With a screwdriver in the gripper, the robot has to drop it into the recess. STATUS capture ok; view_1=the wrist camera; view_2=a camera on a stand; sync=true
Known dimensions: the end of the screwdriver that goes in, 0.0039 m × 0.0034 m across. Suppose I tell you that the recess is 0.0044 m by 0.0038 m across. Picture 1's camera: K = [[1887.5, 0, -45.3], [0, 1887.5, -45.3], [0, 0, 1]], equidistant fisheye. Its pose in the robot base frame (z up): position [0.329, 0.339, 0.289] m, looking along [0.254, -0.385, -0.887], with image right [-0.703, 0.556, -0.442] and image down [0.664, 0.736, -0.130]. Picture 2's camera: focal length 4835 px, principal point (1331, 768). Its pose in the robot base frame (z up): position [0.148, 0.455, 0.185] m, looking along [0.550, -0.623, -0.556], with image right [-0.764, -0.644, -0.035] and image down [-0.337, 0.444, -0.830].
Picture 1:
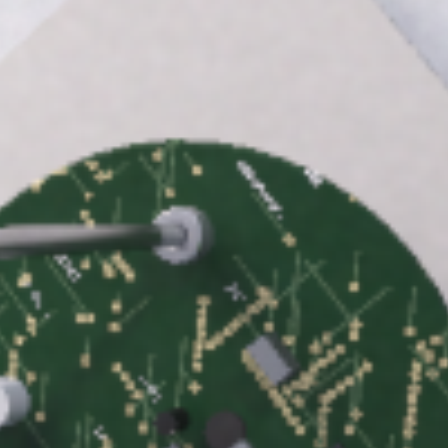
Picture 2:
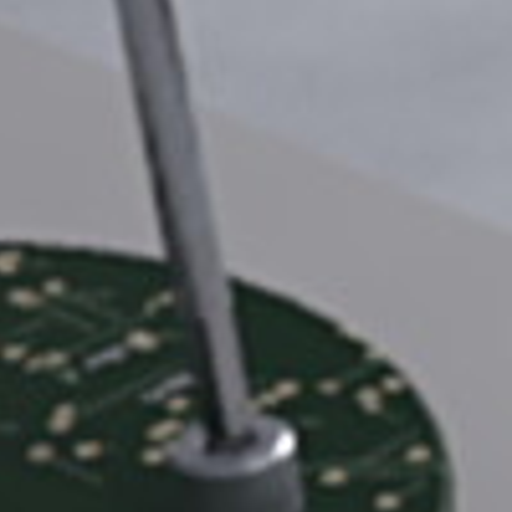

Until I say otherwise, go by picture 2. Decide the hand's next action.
It's lined up and straight, so push it straight in.
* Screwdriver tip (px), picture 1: (173, 236)
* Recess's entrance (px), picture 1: (175, 236)
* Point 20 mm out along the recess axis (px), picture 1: (128, 237)
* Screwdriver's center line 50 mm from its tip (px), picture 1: (42, 241)
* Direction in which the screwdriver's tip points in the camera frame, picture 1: [0.44, 0.12, 0.89]
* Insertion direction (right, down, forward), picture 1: [0.44, 0.13, 0.89]
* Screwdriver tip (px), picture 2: (226, 428)
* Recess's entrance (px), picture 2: (229, 440)
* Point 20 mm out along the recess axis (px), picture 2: (182, 190)
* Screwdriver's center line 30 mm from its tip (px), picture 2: (152, 45)
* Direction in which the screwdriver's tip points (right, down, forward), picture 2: [0.04, 0.83, 0.56]
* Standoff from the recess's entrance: 1.0 mm
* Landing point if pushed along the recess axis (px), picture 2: (229, 441)
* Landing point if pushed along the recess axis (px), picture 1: (175, 236)
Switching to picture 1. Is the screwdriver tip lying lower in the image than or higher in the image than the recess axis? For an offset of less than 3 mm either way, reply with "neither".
neither
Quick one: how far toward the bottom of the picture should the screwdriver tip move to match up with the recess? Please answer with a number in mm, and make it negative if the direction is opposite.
0.0
